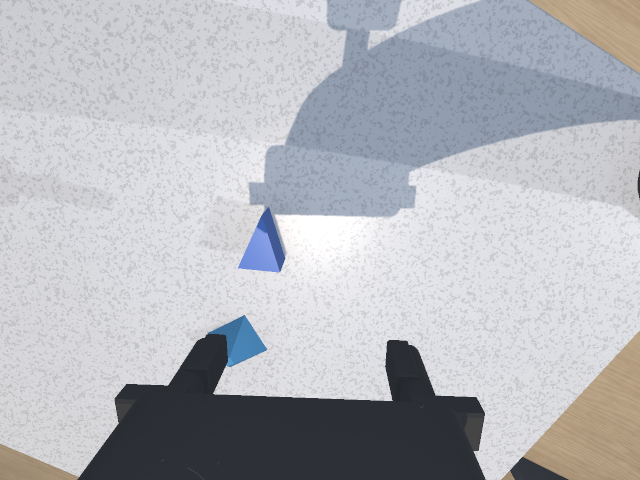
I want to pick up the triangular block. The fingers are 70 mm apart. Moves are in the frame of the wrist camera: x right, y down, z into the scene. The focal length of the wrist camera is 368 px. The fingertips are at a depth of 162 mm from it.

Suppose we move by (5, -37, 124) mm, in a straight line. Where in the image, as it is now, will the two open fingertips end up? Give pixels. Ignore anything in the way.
(273, 254) and (363, 256)

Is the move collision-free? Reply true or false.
false

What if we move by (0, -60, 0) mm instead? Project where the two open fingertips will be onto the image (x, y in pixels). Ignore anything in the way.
(228, 213) and (386, 217)

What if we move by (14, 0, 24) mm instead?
(266, 334) and (405, 339)

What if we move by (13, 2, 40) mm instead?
(269, 330) and (397, 334)

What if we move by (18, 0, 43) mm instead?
(278, 325) and (404, 329)

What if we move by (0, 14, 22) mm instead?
(238, 363) and (378, 368)

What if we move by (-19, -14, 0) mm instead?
(185, 316) and (343, 321)

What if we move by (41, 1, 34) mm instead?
(320, 331) and (452, 335)

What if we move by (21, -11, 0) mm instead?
(274, 322) and (433, 328)
